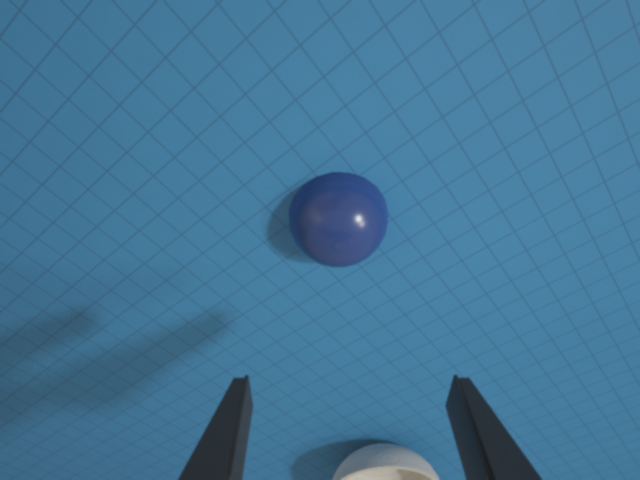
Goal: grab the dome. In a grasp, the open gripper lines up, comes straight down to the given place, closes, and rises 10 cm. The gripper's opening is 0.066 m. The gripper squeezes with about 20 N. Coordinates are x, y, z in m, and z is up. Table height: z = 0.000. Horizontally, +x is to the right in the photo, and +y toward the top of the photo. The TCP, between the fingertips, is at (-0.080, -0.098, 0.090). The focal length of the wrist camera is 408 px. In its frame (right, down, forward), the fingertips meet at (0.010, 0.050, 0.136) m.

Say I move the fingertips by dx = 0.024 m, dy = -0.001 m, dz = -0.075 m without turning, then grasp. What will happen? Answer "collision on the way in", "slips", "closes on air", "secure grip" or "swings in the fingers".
collision on the way in

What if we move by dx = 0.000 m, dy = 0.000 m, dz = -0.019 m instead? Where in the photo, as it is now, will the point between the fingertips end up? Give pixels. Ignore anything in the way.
(347, 347)

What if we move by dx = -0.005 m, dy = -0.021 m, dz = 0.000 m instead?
(334, 426)

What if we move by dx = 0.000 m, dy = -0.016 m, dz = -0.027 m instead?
(344, 357)
